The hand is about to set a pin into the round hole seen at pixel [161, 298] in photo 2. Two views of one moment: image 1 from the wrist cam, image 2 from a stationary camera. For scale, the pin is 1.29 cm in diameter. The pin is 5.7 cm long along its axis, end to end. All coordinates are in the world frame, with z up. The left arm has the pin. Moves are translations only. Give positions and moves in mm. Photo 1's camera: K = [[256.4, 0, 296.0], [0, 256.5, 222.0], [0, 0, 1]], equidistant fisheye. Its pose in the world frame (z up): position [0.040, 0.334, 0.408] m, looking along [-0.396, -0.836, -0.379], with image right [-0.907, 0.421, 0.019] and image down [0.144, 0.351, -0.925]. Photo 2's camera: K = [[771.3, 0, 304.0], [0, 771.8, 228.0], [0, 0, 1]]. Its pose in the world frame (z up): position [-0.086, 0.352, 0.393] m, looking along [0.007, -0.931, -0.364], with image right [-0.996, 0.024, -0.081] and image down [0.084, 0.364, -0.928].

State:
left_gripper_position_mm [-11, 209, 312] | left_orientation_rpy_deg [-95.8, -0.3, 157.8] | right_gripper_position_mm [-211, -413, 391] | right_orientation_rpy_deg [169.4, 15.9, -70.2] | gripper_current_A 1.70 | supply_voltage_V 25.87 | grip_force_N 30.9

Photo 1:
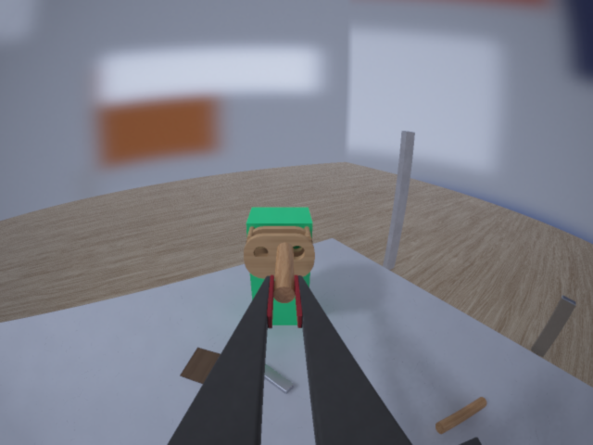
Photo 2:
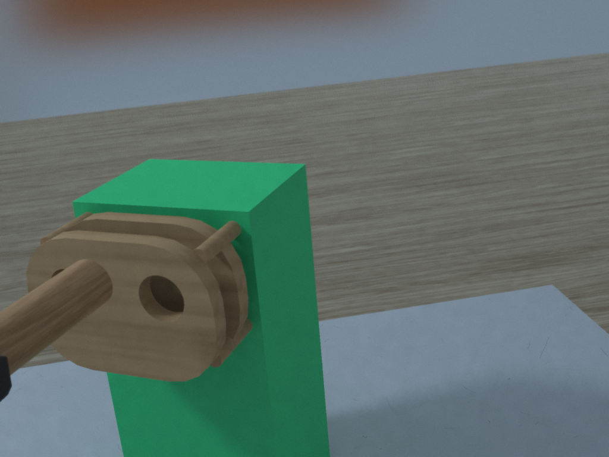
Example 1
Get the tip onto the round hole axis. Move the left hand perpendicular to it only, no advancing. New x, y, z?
[-20, 213, 301]

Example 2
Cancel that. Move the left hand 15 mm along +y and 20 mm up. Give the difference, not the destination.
[0, 15, 20]
